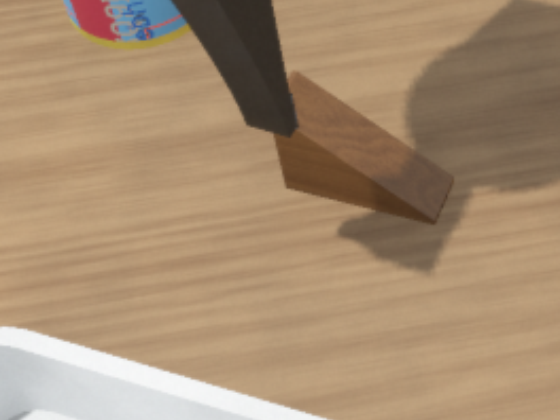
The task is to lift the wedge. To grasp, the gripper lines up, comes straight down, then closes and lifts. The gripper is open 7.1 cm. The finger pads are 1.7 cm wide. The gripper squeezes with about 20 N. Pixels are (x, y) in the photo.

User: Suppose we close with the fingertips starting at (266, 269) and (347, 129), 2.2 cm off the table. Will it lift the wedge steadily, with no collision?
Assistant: No
